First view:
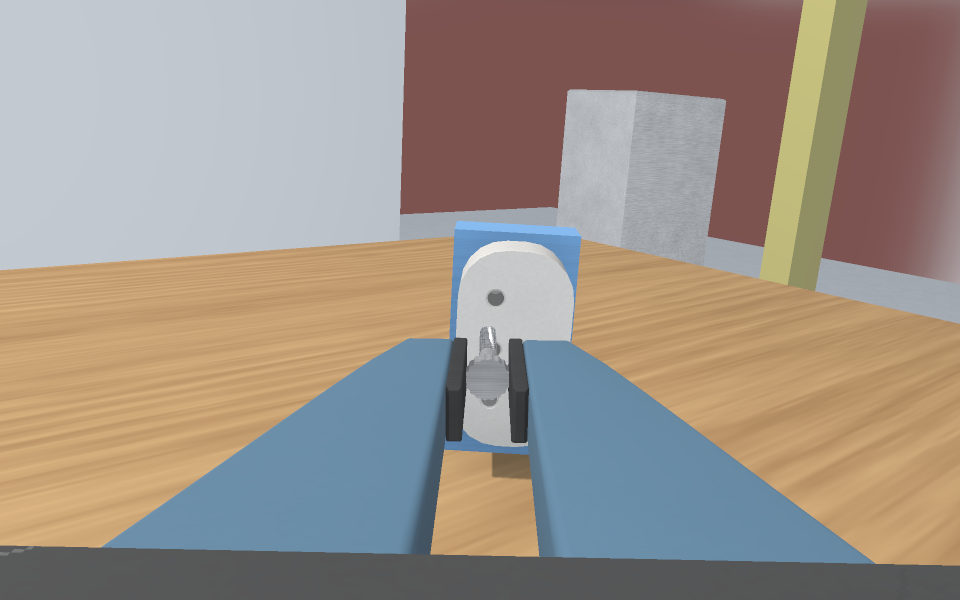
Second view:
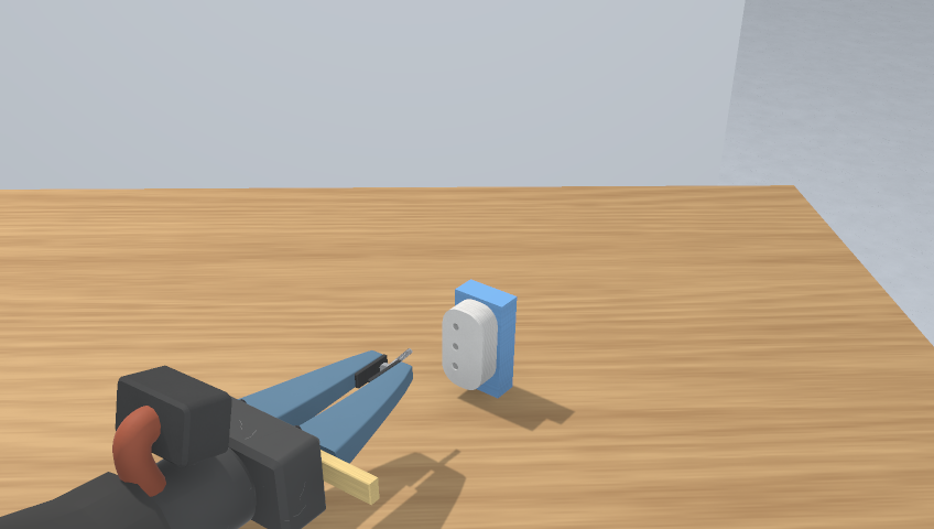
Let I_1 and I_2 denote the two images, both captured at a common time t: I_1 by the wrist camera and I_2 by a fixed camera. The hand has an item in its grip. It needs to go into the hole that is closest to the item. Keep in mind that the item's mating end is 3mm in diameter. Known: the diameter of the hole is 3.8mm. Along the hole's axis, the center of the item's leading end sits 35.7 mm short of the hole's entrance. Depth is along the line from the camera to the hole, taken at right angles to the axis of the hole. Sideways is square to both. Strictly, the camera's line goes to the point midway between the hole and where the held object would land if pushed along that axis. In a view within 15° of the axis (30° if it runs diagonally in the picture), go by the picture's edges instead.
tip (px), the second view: (410, 350)
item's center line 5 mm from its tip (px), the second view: (404, 355)
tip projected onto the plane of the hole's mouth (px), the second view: (452, 322)
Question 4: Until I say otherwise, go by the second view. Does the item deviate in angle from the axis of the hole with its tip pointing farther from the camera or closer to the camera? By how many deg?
3.4° closer
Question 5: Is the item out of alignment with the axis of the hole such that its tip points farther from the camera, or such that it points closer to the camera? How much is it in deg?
3.4° closer
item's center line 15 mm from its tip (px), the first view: (487, 366)
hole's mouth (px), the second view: (455, 327)
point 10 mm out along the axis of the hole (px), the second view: (443, 335)
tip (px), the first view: (488, 332)
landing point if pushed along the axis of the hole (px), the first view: (488, 287)
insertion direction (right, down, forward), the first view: [0.02, -0.26, 0.97]
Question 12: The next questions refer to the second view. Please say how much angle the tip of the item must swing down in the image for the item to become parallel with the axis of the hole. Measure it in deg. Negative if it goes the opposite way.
3.8
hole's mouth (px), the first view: (495, 298)
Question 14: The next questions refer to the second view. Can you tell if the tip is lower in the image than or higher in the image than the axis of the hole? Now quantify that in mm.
3 mm higher
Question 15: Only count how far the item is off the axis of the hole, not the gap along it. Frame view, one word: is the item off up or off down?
up
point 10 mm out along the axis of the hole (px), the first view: (496, 309)
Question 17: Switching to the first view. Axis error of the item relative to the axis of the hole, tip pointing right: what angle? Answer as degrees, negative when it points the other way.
-0.1
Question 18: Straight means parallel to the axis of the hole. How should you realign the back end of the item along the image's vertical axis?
Tilt it up
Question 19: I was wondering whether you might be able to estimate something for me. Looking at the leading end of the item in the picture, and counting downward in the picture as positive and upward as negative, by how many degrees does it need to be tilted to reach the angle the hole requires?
+5.1°
